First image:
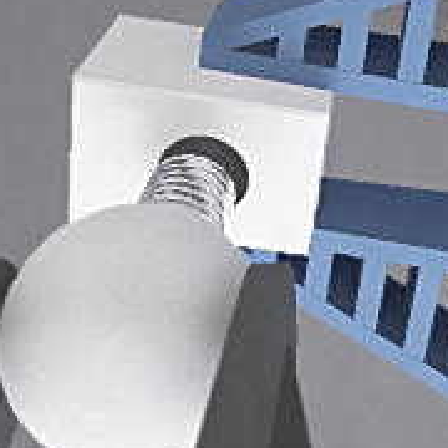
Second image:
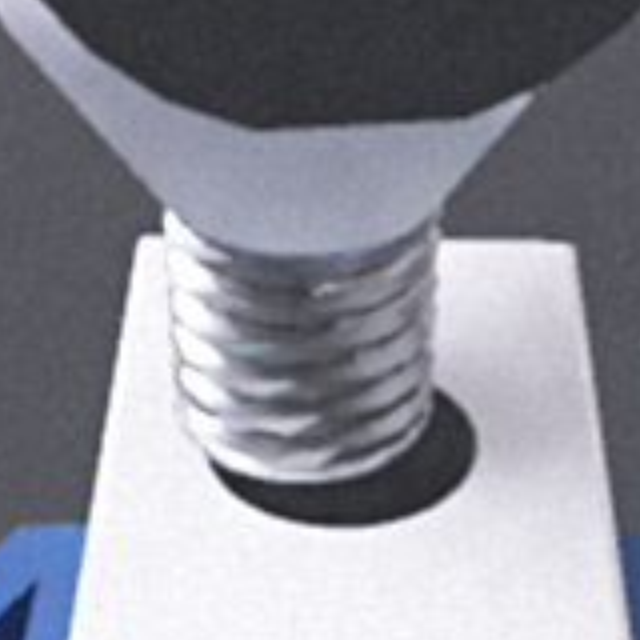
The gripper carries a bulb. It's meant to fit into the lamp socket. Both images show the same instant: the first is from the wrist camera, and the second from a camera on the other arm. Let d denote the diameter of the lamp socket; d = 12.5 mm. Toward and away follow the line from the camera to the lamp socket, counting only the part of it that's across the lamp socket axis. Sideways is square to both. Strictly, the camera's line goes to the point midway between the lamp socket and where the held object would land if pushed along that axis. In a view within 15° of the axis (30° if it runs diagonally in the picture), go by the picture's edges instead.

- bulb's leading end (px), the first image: (192, 190)
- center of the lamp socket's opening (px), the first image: (203, 176)
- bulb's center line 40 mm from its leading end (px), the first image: (100, 418)
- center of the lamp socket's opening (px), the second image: (341, 441)
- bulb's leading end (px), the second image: (303, 406)
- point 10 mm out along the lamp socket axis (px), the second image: (343, 254)
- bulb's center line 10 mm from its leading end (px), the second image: (302, 218)
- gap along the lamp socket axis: 1.1 mm
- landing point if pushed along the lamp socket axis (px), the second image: (303, 426)
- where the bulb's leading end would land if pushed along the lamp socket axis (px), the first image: (194, 186)
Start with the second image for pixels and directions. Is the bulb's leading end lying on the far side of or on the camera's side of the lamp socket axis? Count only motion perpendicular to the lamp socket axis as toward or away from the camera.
far side
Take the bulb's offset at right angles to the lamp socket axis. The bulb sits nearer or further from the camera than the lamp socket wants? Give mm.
Further, 1.1 mm.
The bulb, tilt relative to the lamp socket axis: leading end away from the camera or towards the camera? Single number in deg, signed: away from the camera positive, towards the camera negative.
0.0
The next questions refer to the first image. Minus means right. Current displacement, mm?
0.6 mm
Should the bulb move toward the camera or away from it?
toward
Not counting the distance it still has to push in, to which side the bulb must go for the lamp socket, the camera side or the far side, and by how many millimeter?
To the camera side, 2.0 mm.
